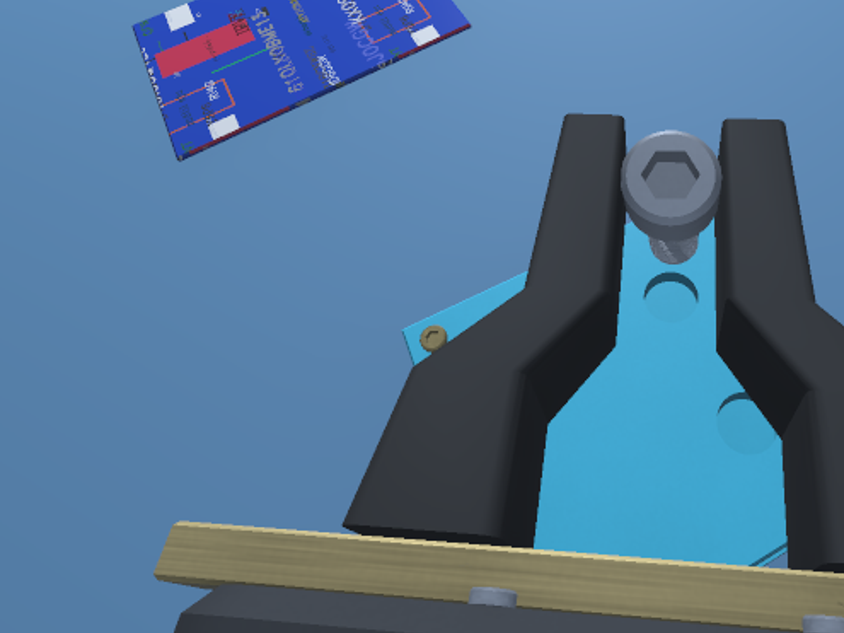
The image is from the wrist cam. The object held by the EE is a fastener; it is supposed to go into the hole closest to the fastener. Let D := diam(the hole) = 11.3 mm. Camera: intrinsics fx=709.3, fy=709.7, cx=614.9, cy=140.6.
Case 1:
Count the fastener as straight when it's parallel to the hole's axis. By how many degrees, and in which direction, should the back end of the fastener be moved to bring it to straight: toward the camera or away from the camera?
14°, away from the camera
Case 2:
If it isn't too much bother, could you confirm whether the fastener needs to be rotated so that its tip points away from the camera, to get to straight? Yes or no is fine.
No
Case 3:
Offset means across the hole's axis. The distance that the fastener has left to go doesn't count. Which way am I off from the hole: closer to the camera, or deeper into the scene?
Deeper into the scene.
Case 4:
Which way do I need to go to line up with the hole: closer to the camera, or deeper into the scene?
Closer to the camera.
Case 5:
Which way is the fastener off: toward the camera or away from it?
Away from the camera, 6.5 mm.
